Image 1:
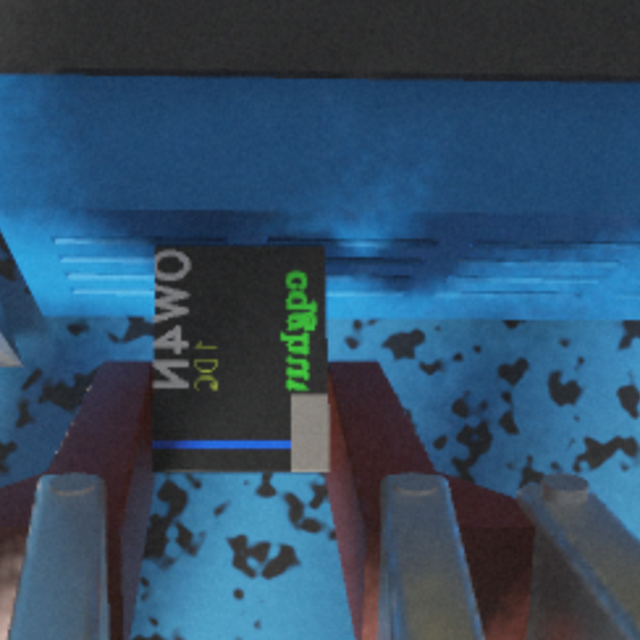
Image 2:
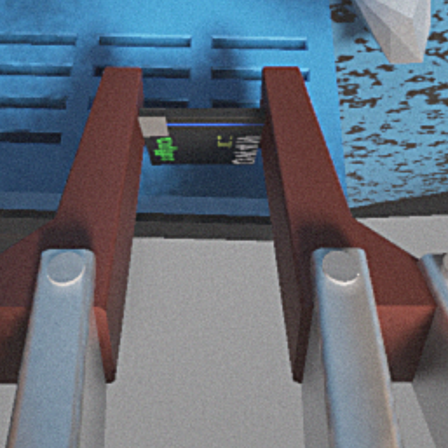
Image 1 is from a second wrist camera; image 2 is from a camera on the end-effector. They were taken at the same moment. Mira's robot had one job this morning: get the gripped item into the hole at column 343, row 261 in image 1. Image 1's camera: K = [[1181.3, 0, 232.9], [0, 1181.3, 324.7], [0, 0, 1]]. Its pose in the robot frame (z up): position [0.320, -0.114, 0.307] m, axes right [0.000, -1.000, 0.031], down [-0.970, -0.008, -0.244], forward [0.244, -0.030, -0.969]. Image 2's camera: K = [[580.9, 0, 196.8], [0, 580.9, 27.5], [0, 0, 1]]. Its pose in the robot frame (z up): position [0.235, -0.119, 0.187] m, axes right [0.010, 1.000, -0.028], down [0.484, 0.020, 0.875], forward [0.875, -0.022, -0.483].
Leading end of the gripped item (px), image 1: (240, 247)
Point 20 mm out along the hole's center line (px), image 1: (346, 387)
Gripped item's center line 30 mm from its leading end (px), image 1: (240, 458)
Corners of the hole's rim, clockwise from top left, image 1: (264, 257), (423, 259), (420, 264), (263, 263)
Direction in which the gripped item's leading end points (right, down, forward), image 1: [0.00, -0.97, 0.24]
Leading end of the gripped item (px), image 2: (202, 160)
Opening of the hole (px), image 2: (138, 104)
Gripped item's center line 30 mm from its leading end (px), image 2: (202, 116)
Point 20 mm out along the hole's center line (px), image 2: (130, 71)
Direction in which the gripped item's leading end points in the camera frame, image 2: [0.01, 0.48, 0.88]
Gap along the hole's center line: 2.7 mm
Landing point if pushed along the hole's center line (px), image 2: (202, 164)
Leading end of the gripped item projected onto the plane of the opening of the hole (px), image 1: (240, 229)
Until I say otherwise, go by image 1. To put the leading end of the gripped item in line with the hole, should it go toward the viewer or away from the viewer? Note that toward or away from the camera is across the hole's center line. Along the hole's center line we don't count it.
Away
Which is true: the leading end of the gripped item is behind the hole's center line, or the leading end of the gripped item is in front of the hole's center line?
In front
